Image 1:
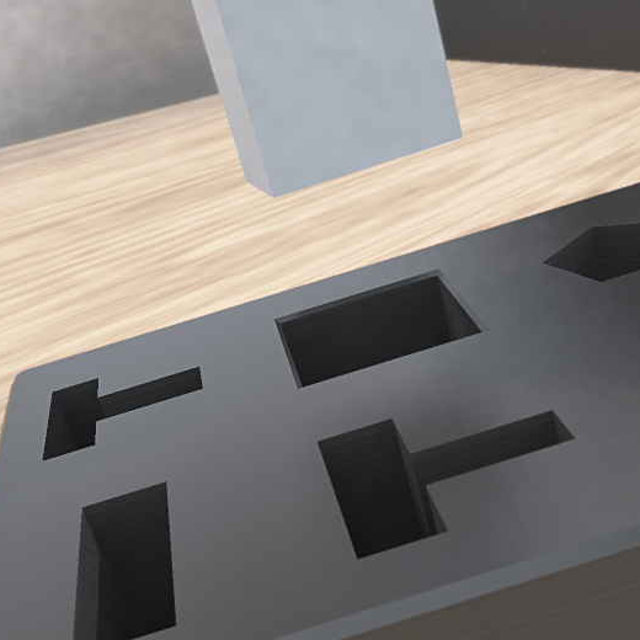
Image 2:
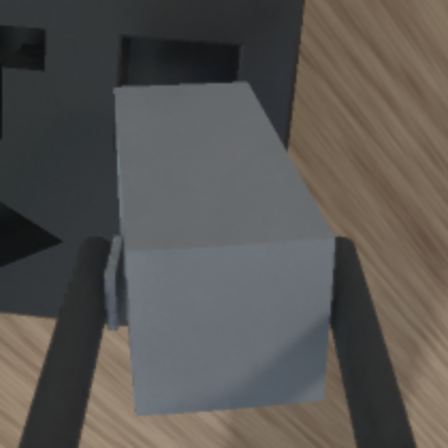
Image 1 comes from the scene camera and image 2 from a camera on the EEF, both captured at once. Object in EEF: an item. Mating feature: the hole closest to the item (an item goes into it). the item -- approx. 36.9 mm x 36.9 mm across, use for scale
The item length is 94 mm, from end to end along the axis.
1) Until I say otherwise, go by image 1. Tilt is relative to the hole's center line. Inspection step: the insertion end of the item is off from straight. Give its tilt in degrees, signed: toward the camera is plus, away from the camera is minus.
8°

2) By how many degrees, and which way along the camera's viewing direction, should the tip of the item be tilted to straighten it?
8° away from the camera

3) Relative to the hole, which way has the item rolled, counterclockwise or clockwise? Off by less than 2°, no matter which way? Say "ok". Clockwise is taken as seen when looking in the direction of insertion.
counterclockwise

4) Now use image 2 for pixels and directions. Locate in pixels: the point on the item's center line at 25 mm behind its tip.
(191, 182)

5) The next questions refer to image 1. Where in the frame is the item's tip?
(347, 161)

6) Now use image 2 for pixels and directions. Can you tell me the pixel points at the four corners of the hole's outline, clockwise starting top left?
(121, 37), (240, 47), (230, 157), (116, 148)

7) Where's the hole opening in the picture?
(177, 98)

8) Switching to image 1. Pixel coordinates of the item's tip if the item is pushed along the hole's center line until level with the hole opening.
(384, 314)

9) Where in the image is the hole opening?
(374, 324)

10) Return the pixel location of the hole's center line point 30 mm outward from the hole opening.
(339, 187)

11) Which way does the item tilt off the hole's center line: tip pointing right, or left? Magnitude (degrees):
1° right

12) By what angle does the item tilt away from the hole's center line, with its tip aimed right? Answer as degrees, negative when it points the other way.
1

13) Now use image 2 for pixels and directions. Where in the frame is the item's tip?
(182, 147)

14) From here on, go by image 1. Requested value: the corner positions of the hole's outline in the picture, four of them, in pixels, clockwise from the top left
(278, 319), (436, 271), (483, 329), (302, 385)

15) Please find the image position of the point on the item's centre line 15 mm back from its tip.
(326, 83)

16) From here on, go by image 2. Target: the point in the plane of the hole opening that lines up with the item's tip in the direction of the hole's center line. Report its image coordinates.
(186, 108)

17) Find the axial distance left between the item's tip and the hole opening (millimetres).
33.6

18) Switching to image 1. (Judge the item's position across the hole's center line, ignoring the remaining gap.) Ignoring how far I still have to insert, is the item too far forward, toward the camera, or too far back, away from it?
It's too far back.

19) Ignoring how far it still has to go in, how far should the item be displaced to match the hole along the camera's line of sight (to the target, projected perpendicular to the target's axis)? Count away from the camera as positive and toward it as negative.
-3.5 mm

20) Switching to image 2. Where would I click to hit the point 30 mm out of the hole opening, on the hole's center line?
(172, 131)
